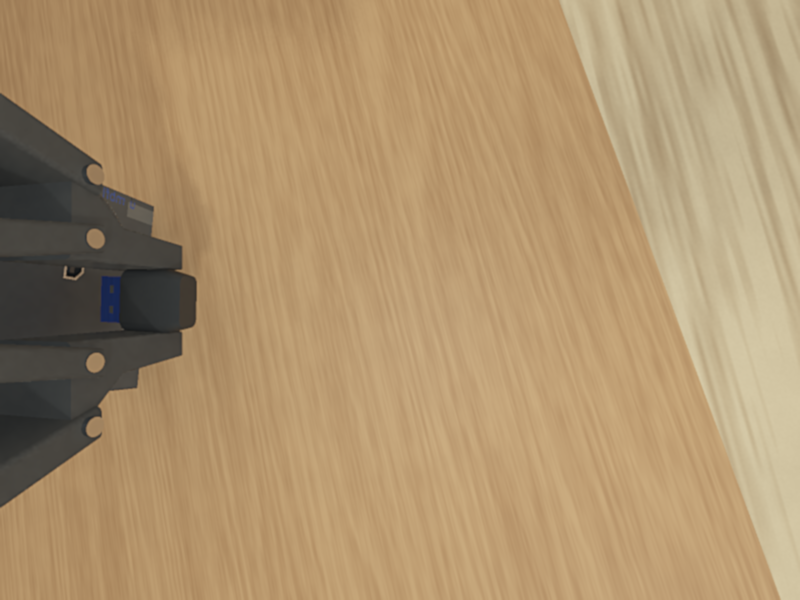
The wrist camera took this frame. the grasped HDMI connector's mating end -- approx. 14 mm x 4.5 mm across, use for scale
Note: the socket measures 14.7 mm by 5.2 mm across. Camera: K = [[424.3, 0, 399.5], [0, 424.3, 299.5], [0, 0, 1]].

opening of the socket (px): (75, 255)
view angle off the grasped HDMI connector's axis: 42°
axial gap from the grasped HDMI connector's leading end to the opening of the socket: 13 mm
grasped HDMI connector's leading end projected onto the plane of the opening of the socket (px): (72, 298)
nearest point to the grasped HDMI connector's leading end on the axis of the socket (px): (110, 254)
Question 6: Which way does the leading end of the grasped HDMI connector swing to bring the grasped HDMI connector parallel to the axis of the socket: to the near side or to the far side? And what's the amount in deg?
1° to the near side
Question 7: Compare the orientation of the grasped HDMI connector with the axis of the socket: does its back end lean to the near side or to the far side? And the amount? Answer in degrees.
1° to the near side
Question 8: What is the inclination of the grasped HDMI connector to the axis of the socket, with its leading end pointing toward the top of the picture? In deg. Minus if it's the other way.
1
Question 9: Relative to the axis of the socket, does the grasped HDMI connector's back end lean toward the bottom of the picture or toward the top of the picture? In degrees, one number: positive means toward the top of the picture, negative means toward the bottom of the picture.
-1
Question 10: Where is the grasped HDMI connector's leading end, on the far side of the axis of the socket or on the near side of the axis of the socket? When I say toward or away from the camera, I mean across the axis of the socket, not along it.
near side
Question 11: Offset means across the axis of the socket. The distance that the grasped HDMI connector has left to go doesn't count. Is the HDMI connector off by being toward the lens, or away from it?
Toward the lens, 2 mm.
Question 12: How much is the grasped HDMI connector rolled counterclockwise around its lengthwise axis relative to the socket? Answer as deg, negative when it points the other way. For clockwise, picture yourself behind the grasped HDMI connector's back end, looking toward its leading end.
6
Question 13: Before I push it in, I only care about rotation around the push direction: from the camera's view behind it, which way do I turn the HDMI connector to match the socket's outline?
Clockwise
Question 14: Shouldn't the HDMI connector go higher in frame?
Yes
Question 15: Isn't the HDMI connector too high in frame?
No
